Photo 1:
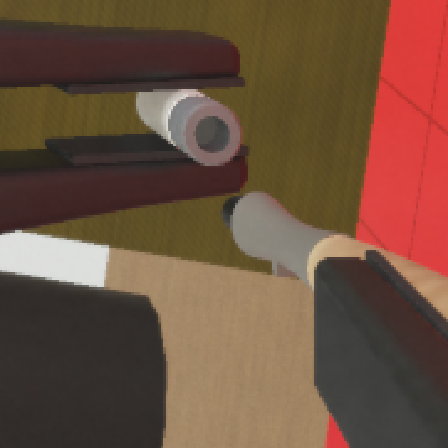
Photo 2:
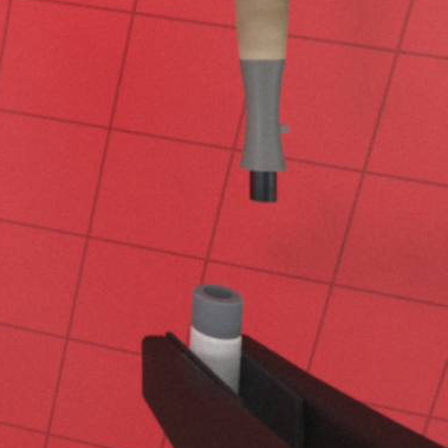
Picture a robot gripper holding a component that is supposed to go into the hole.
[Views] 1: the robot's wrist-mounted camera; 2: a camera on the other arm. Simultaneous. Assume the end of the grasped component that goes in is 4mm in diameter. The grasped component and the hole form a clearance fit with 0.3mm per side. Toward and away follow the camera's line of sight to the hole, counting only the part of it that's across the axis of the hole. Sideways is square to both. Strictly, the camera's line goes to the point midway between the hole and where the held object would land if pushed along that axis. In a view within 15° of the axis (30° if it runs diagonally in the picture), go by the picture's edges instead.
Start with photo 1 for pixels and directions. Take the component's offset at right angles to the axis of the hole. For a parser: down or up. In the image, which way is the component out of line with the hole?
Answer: down
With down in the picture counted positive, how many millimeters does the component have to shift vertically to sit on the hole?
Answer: -5.4 mm
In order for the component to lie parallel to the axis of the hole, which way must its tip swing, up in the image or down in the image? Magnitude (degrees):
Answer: 0°
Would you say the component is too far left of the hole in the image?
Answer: Yes
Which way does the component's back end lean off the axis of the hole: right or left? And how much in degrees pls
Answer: right, 6°
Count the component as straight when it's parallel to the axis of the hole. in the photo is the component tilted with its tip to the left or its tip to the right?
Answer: left
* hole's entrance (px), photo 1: (212, 134)
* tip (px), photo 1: (237, 212)
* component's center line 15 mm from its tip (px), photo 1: (298, 247)
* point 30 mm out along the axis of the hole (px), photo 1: (297, 189)
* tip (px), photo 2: (263, 200)
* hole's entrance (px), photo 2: (217, 292)
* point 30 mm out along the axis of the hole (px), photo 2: (226, 122)
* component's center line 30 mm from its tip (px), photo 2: (261, 19)
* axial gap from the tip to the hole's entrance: 0.0174 m
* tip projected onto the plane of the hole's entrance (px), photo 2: (257, 300)
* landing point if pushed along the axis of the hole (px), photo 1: (193, 178)
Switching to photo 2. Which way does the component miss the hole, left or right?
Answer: right
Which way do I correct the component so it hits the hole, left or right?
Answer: left
